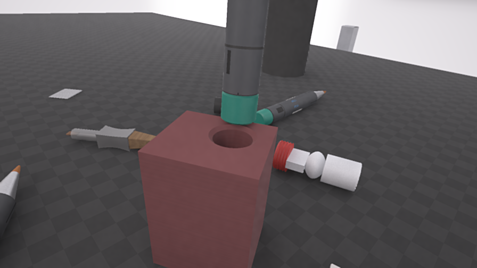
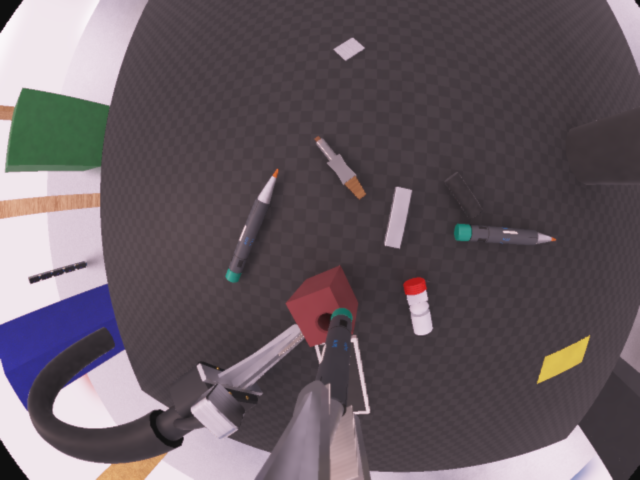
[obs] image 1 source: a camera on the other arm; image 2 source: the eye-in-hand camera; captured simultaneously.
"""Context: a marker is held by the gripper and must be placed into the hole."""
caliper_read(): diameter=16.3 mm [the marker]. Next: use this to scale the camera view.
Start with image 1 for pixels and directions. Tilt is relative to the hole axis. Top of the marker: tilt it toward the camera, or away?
Toward
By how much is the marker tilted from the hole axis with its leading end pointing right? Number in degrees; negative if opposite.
-1
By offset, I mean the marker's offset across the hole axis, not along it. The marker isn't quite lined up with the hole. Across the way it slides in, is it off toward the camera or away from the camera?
away
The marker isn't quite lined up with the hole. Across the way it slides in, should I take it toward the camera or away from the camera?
toward
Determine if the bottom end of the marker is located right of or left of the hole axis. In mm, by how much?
Right, 1.9 mm
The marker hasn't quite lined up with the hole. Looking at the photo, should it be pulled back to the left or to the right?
It should be pulled back to the left.
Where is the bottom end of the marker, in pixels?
(238, 119)
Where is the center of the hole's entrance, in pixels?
(232, 135)
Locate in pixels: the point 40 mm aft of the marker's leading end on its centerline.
(245, 27)
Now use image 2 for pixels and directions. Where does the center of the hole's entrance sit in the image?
(327, 323)
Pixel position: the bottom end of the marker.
(342, 316)
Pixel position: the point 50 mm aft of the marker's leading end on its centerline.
(337, 350)
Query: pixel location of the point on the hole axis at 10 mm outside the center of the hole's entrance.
(325, 329)
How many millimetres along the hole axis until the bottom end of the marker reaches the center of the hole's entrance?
0.9 mm
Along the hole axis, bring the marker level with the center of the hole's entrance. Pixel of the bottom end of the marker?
(342, 316)
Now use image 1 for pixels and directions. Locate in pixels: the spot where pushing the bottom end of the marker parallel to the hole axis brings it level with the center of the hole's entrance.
(238, 121)
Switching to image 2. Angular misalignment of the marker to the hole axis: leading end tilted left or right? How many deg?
Left, 3°
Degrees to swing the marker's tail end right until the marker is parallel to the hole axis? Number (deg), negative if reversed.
-3
